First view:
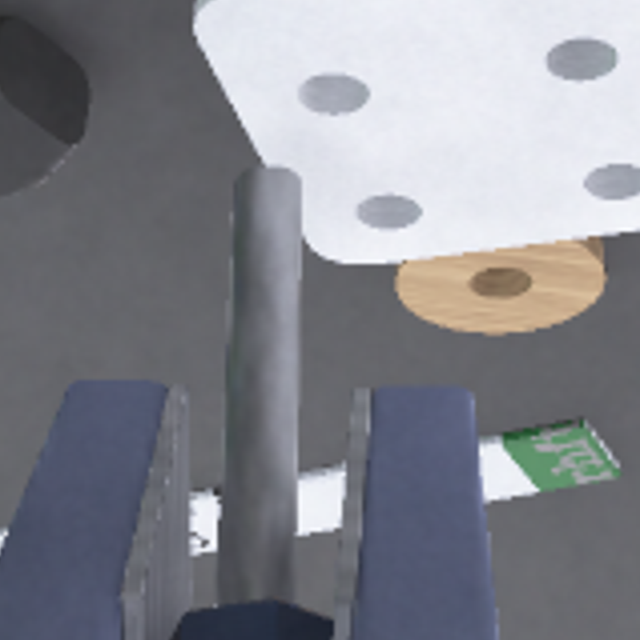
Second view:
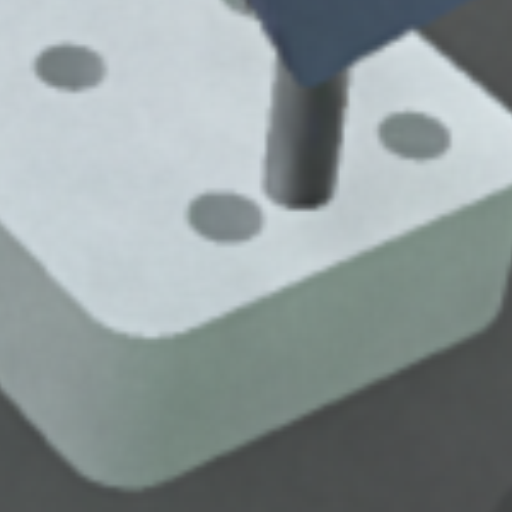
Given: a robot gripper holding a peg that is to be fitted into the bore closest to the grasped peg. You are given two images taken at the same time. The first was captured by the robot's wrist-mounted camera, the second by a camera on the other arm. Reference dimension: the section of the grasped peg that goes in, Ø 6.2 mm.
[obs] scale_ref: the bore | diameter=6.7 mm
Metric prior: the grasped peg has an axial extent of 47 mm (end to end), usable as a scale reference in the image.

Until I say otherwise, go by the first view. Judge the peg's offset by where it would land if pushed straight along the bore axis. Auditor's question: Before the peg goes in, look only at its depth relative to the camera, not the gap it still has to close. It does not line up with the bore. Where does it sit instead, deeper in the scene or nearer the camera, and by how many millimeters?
Deeper in the scene, 3.6 mm

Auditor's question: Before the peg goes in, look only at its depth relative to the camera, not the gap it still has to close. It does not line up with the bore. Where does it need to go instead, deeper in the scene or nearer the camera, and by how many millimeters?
Nearer the camera, 3.6 mm

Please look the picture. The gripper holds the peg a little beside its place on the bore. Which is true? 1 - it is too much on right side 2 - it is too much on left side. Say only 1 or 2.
2

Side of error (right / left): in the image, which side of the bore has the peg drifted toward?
Left

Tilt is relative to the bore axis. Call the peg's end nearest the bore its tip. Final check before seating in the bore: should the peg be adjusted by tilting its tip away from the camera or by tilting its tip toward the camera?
It should be adjusted by tilting its tip 2° toward the camera.

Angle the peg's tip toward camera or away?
toward

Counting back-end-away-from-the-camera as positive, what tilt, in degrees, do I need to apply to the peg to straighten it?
2 degrees

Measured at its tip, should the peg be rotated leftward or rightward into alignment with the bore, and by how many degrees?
Rightward, 2°

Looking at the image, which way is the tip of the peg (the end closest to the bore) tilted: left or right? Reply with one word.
left
